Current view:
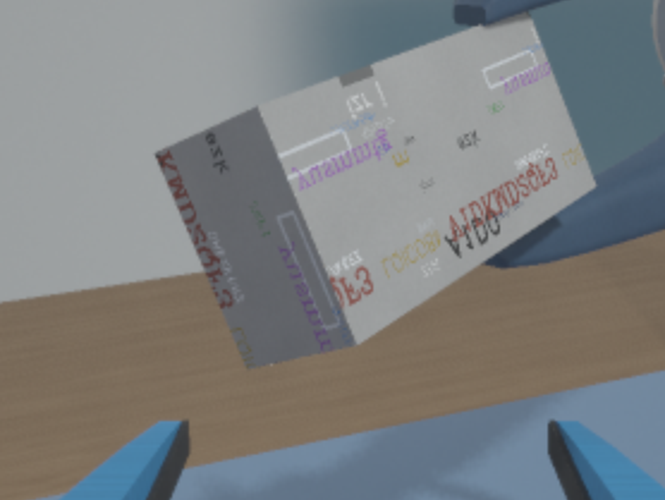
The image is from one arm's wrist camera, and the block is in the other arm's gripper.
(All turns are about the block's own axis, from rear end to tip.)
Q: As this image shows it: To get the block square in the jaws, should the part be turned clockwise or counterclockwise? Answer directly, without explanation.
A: clockwise
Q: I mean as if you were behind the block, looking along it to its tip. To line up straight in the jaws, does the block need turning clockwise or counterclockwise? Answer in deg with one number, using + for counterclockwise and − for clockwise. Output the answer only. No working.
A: +21.5
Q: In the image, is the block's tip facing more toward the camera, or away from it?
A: toward
